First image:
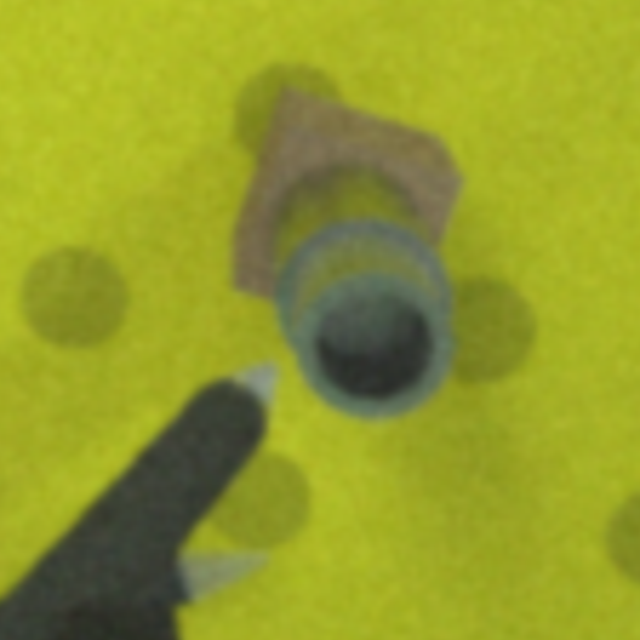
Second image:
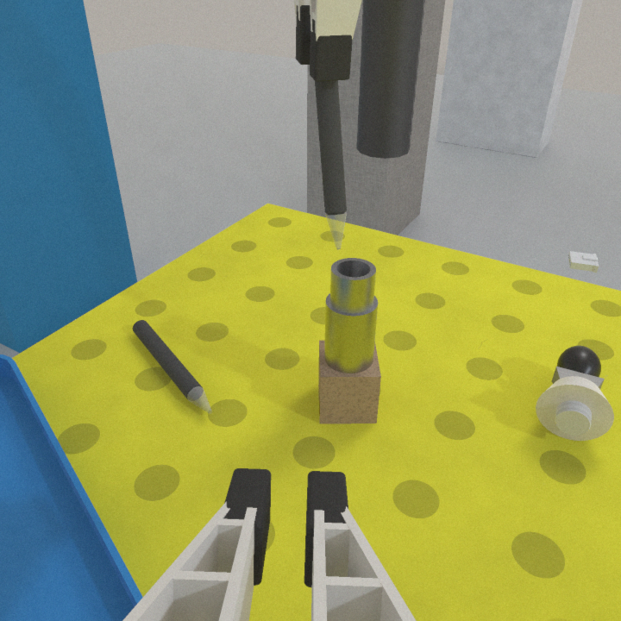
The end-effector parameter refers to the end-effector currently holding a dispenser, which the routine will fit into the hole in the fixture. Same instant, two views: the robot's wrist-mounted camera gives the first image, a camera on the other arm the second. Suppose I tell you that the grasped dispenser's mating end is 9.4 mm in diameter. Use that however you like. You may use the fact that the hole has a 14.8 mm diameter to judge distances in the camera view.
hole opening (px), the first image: (373, 346)
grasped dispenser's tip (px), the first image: (270, 370)
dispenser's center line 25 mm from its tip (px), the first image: (206, 445)
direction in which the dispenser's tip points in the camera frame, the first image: [0.41, -0.20, 0.89]
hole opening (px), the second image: (353, 268)
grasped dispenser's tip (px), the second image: (338, 249)
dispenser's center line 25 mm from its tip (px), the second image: (334, 192)
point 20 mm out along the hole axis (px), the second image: (355, 226)
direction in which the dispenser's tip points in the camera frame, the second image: [0.09, 0.96, 0.28]
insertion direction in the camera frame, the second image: [0.00, 0.83, 0.55]
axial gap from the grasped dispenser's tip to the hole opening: 3.5 mm
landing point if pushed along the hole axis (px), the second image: (338, 255)
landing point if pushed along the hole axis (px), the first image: (269, 360)
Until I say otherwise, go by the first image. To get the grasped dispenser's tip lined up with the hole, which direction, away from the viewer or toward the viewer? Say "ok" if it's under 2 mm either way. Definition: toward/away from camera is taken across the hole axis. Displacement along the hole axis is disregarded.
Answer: ok
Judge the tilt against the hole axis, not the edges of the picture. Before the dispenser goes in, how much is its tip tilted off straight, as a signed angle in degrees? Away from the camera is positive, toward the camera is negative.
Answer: +3°
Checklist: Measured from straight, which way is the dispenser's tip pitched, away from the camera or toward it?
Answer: The tip is pitched 3° away from the camera.
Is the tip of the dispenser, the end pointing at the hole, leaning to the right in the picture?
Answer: Yes
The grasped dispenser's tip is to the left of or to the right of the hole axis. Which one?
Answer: left
